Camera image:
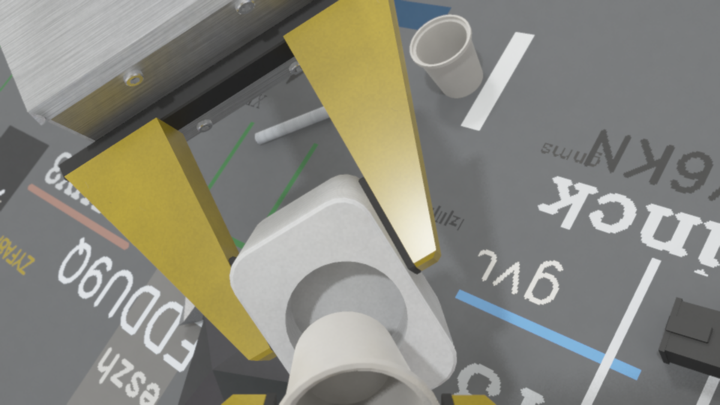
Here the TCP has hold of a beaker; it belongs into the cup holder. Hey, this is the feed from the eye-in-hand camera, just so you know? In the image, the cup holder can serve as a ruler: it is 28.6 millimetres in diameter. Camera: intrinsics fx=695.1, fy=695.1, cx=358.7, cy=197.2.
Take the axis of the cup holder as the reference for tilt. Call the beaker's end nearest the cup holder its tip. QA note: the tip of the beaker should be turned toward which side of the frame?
Right

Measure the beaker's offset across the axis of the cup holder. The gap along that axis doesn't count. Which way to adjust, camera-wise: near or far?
Near.

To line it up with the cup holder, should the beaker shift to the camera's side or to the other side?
the camera's side

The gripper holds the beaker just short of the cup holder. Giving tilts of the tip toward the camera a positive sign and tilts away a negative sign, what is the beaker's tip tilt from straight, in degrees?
+3°

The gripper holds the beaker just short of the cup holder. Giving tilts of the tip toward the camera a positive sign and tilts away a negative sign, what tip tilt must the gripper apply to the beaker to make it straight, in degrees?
-3°
